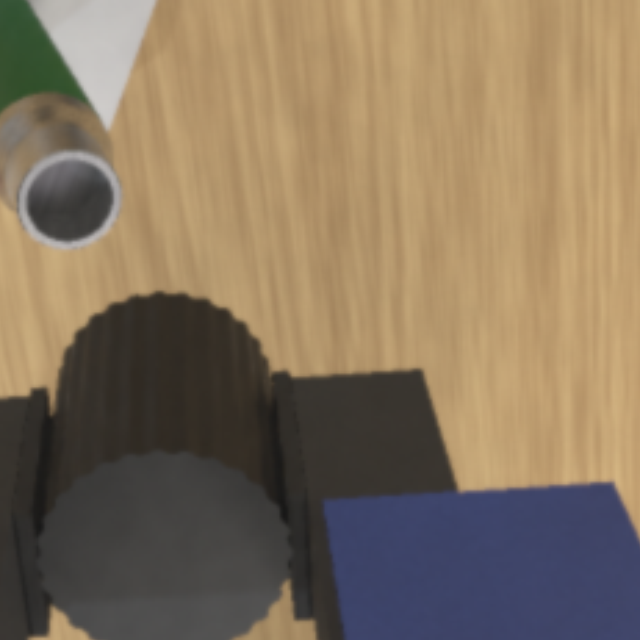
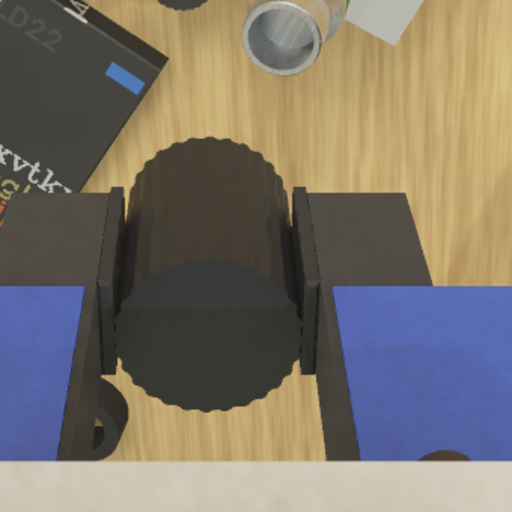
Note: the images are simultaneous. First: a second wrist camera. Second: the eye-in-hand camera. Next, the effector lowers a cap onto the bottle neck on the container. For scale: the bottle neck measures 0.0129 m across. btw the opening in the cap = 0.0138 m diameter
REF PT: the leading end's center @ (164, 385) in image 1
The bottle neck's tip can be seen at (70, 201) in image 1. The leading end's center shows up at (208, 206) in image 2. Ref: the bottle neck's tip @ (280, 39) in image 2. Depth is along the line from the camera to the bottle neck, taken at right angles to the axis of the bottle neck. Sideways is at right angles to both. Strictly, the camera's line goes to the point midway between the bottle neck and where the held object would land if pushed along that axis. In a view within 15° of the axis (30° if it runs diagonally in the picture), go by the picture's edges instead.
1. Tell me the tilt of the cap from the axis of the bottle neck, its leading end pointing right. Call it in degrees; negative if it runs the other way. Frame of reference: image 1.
13
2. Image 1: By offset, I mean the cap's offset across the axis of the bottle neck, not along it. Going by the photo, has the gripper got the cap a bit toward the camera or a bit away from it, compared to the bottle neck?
A bit toward the camera, 0.9 mm.
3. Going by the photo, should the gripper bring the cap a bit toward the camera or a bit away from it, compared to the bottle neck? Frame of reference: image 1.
A bit away from the camera, 0.9 mm.
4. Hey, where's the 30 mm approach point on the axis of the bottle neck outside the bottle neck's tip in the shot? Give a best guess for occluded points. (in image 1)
(122, 309)
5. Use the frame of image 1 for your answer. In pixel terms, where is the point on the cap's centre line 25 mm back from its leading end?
(164, 556)
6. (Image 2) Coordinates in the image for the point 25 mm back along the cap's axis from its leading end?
(208, 336)
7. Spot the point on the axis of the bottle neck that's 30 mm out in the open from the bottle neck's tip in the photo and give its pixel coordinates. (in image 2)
(240, 129)
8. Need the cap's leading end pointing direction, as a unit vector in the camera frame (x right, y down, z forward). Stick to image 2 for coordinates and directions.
[0.00, -0.44, 0.90]
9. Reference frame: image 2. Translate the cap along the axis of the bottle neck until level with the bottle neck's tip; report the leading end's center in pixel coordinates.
(280, 45)
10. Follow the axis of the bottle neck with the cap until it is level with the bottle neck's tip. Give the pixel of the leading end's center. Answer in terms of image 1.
(69, 193)
